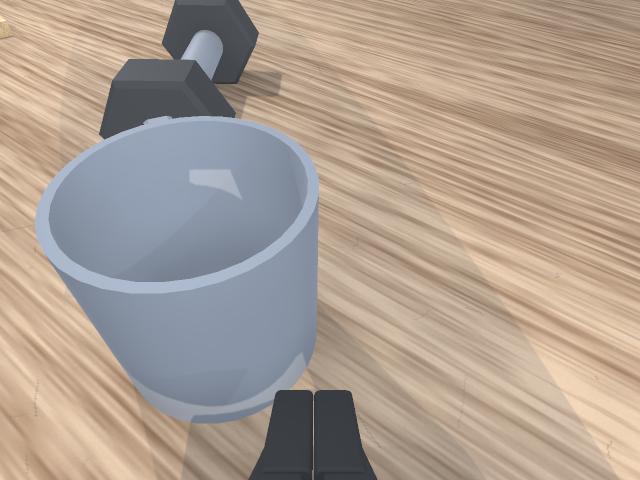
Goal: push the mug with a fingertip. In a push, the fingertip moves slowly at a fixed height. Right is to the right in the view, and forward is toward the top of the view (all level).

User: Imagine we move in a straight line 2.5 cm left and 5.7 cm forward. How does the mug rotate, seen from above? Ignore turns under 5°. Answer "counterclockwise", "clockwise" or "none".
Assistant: counterclockwise

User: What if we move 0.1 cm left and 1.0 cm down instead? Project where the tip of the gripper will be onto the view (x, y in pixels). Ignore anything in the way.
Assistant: (307, 436)

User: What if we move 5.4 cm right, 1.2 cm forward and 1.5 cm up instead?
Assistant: (536, 351)

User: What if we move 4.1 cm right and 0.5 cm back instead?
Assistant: (480, 442)

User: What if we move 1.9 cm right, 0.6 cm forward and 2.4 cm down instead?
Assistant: (375, 433)

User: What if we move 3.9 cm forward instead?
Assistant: (314, 295)

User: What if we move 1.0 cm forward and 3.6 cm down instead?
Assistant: (313, 432)

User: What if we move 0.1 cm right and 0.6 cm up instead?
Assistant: (315, 413)
